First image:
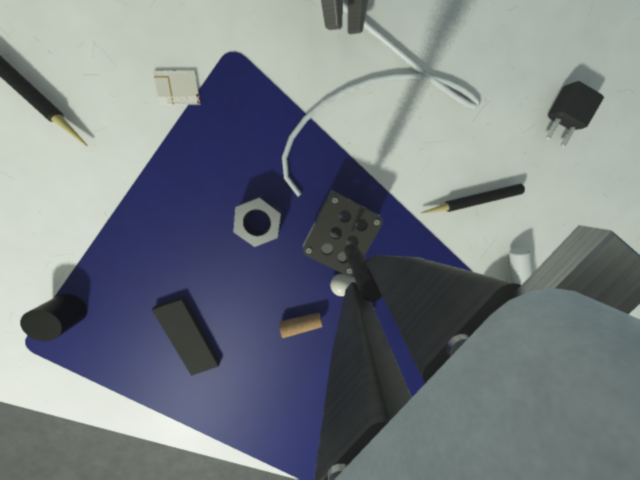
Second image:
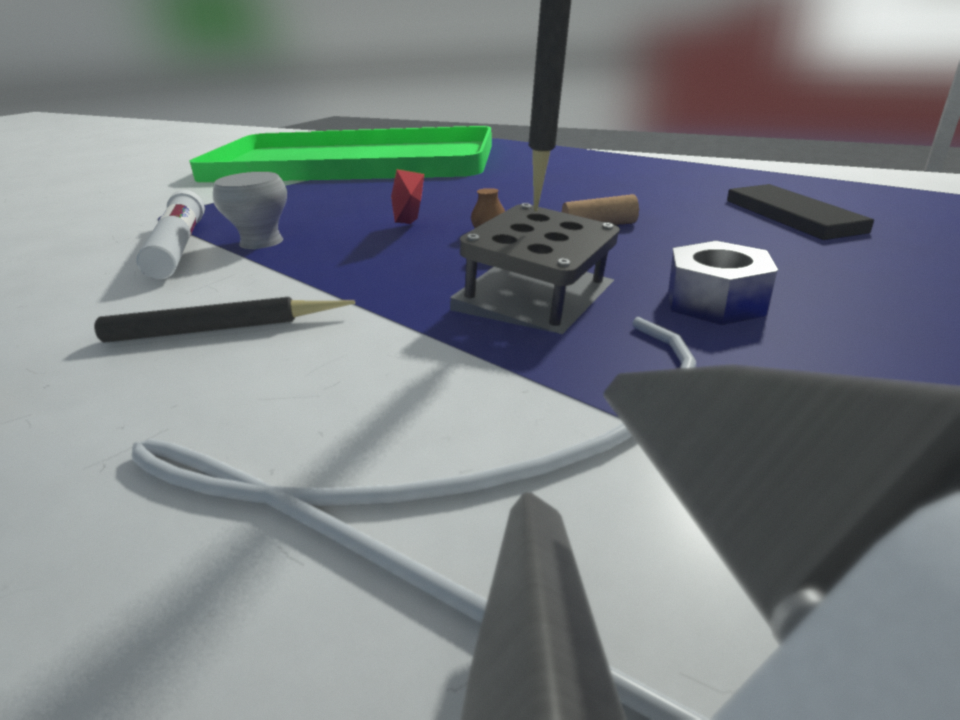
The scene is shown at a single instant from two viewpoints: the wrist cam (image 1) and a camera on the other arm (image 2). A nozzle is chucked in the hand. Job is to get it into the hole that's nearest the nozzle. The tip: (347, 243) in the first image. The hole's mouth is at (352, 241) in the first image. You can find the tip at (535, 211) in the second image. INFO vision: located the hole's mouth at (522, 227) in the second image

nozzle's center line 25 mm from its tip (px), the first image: (351, 249)
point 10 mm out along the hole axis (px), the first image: (353, 244)
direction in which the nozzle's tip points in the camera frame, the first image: [-0.02, -0.19, 0.98]
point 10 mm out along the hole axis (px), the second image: (524, 205)
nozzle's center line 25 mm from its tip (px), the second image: (541, 152)
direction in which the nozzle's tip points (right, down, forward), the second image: [-0.04, 0.82, 0.57]
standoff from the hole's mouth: 8.2 mm
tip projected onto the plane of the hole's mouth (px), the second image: (533, 228)
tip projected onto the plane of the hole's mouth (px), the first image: (346, 241)

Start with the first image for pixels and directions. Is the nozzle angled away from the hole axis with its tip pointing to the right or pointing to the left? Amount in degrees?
left, 1°

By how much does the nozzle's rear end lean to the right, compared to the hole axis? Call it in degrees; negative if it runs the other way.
+1

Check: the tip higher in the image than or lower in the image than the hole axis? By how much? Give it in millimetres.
higher, 0.4 mm

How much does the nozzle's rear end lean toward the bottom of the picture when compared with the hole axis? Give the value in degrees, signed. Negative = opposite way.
-1

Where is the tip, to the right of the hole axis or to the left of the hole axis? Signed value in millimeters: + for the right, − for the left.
-5.0

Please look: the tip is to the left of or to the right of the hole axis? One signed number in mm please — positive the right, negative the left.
-5.0
